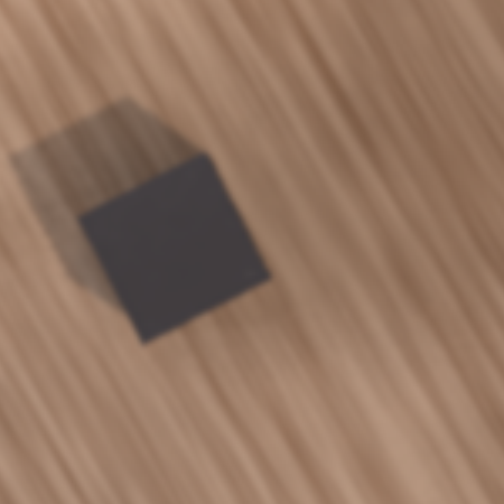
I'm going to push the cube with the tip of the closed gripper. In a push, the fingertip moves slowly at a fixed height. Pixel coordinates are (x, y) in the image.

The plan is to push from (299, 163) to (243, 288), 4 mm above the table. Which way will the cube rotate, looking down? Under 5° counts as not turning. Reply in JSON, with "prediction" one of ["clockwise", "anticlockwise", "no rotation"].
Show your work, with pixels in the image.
In the image, it goes mostly down.
The center of mass is at (178, 246).
The push's line passes right of the center of mass.
Pushing down, right of the center of mass, turns it clockwise.
Answer: {"prediction": "clockwise"}
